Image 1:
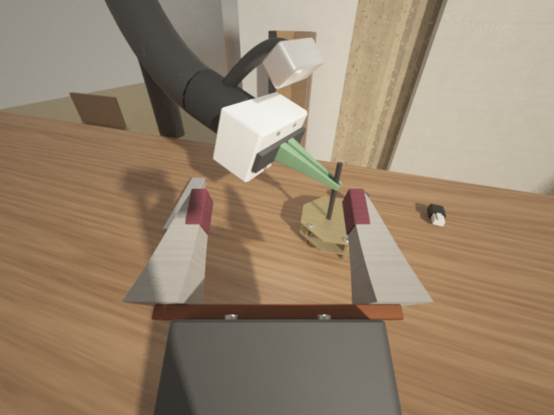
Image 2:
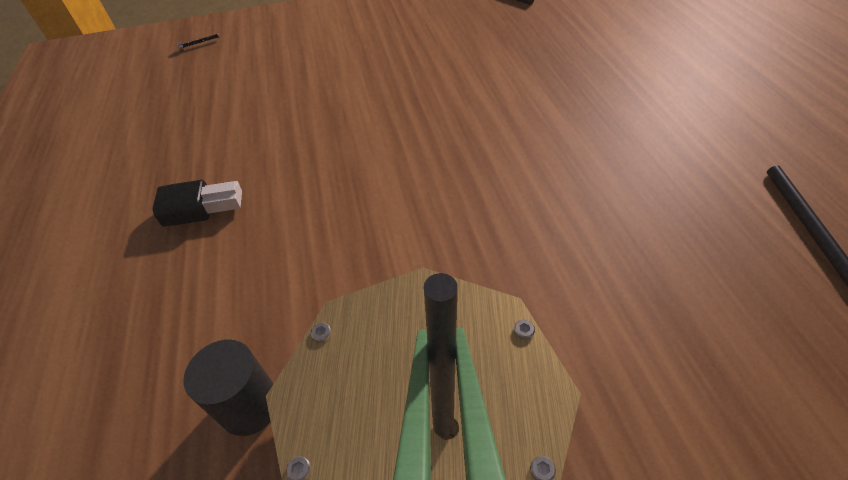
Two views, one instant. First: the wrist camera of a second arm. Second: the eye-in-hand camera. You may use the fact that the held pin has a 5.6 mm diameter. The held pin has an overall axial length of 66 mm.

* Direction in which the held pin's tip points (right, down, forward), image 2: [0.04, 0.64, 0.77]
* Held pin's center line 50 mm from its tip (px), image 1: [336, 177]
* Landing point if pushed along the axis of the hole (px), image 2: [443, 427]

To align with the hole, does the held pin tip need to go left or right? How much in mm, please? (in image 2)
Right, 1 mm

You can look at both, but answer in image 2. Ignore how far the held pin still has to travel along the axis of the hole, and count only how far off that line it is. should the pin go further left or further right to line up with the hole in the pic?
further right
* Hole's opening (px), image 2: [447, 427]

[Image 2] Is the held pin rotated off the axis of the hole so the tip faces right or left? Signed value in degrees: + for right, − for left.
-1
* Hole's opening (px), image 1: [328, 218]
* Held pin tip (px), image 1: [329, 216]
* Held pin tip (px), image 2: [443, 425]
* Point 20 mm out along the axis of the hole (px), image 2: [446, 399]
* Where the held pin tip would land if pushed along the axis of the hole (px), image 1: [328, 217]
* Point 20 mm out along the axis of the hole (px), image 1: [331, 203]
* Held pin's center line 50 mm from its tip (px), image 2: [441, 334]
